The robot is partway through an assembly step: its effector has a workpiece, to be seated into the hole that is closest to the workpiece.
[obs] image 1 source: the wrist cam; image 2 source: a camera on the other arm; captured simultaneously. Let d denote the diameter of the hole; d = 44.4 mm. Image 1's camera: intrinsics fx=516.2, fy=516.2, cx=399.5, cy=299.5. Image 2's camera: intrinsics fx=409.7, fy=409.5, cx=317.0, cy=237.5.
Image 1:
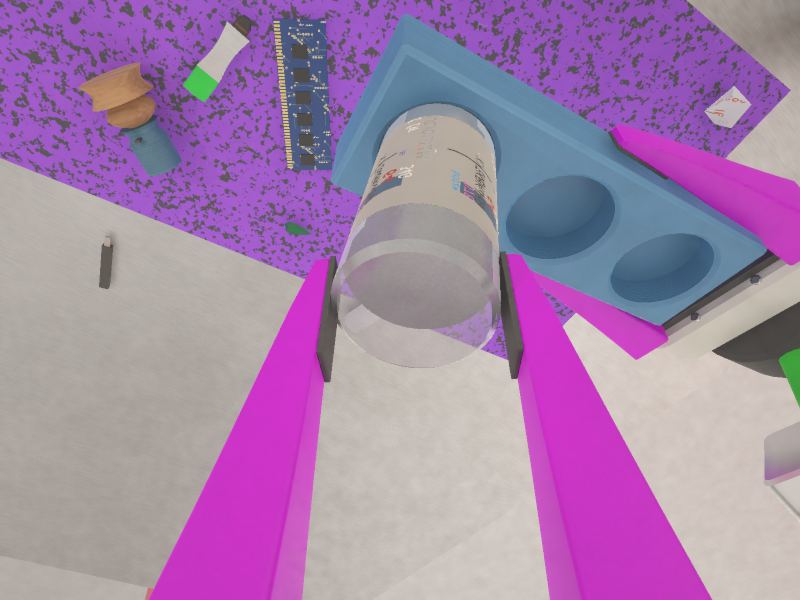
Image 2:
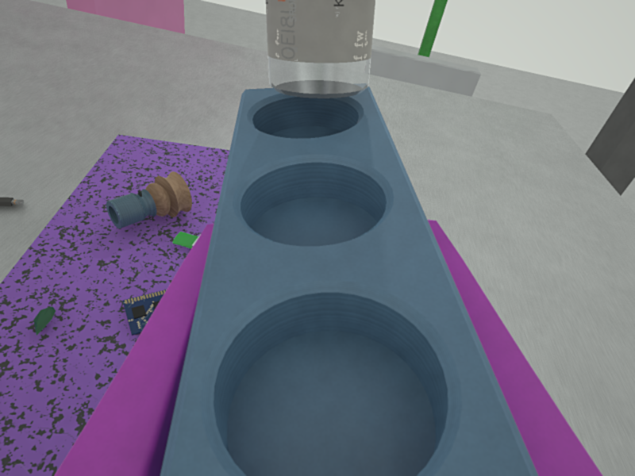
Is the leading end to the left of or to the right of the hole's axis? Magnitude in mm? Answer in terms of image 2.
right, 5.9 mm
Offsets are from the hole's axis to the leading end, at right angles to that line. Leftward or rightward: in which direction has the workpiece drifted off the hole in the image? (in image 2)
Rightward
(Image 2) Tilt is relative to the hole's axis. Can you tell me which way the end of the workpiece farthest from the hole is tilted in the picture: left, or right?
Right
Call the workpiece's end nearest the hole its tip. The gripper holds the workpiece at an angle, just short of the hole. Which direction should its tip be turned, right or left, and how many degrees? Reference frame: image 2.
Right, 2.8 degrees
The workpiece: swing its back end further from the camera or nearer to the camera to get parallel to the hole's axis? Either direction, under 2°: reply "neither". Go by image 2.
nearer
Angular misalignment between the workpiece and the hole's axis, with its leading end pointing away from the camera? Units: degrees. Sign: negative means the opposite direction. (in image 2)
-9.2
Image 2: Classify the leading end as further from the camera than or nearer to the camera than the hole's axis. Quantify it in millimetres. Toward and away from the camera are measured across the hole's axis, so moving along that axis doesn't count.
further, 3.8 mm
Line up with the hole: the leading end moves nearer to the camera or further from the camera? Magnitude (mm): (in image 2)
nearer, 3.8 mm
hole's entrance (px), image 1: (436, 162)
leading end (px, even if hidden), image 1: (437, 158)
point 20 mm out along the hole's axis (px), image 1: (438, 195)
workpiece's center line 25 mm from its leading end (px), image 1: (431, 193)
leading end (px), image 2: (318, 88)
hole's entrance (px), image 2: (305, 111)
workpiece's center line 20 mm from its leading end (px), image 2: (319, 34)
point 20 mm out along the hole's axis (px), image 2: (303, 61)
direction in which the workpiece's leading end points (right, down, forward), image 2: [-0.02, 0.86, 0.52]
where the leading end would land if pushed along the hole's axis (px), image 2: (319, 107)
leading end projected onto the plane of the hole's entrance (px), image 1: (436, 146)
